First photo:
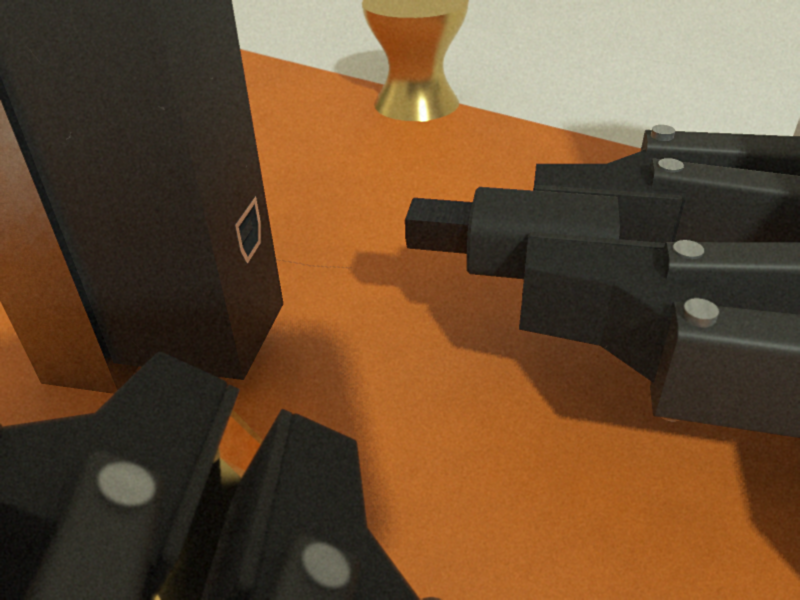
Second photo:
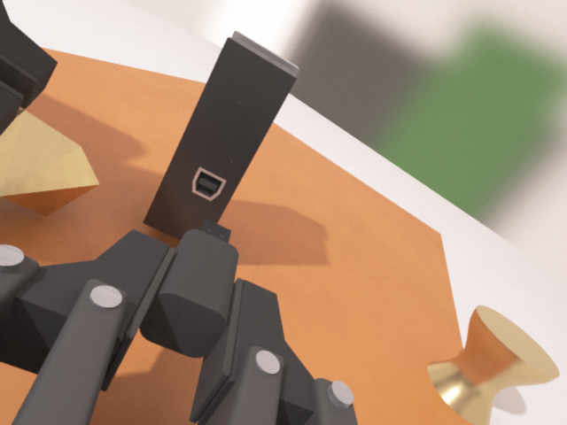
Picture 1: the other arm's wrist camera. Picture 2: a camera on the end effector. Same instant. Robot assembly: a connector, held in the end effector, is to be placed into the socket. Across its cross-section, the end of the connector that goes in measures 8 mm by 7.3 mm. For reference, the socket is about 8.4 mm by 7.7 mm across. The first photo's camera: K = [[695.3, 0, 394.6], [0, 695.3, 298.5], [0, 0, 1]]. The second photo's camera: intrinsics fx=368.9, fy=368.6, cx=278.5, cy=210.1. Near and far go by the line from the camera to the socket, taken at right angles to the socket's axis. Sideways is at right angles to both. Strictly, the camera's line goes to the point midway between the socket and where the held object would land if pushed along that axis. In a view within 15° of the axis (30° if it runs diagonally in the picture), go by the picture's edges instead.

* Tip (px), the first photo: [408, 224]
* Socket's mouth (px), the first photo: [249, 232]
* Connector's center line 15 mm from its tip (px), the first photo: [487, 231]
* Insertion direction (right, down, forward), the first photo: [-0.98, -0.10, 0.18]
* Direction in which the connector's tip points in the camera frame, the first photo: [-0.98, -0.10, 0.18]
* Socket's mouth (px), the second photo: [207, 185]
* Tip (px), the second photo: [213, 234]
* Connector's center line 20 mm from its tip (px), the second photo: [200, 274]
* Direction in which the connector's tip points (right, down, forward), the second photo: [-0.01, -0.42, 0.91]
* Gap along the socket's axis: 29.4 mm
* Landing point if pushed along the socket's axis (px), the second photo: [226, 195]
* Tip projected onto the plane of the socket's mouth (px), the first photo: [263, 212]
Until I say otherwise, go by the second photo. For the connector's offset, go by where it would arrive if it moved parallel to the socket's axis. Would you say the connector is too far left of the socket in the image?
No
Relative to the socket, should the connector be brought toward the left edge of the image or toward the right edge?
It should be brought toward the left edge.
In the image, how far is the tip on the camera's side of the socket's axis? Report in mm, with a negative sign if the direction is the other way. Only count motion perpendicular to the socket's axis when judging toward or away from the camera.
-0.8
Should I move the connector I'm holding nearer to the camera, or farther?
I should move it nearer.
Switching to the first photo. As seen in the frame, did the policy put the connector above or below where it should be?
Above
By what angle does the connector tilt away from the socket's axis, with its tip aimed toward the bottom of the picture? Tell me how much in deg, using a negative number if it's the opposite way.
0.0
